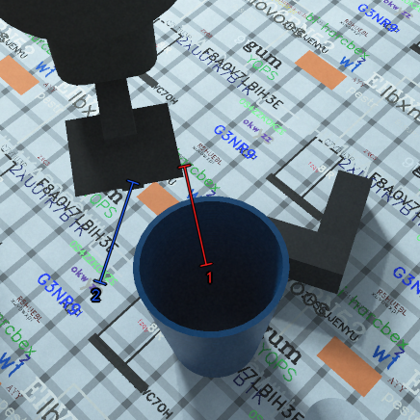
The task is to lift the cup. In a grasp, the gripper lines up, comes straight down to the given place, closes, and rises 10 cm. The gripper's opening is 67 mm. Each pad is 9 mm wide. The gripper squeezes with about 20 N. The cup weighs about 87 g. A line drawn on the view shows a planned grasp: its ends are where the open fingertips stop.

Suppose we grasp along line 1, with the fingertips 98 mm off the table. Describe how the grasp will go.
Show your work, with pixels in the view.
Open fingertips: [184, 166] and [206, 264]
Way in: clear.
The fingers overlap it by 14 mm from their tips.
Width at the pads: 5 mm
Once gripped, the pads press on it head-on.
Weight: about 87 g
Center of mass: [213, 304], 40 mm horizontally from the middle of where it's gripped
The pads can hold that.
Answer: It's held firmly, and lifts cleanly.
